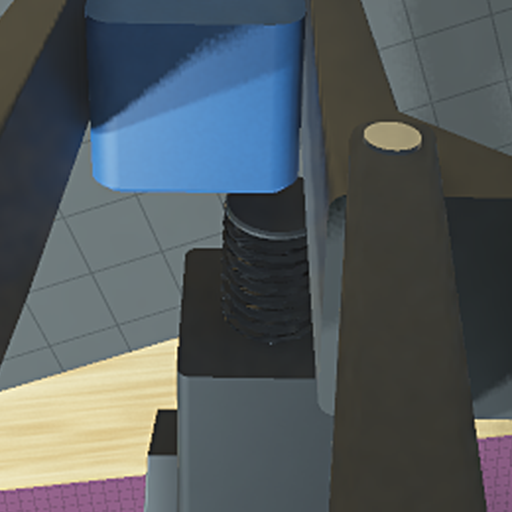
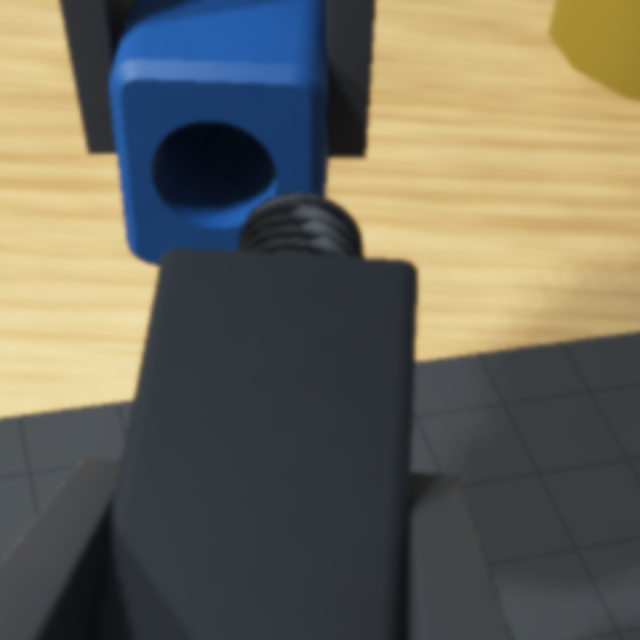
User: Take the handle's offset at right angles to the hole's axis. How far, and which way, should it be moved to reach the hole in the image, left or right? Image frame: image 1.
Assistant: 12 mm left
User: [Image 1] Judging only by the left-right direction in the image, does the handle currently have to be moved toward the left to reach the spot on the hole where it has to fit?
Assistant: Yes
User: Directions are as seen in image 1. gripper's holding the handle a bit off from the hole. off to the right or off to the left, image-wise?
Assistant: to the right
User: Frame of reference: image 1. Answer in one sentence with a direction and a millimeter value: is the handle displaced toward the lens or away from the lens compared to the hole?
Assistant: It is displaced 1 mm away from the lens.
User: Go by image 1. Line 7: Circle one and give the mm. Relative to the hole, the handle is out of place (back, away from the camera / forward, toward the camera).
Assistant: Back, away from the camera, 1 mm
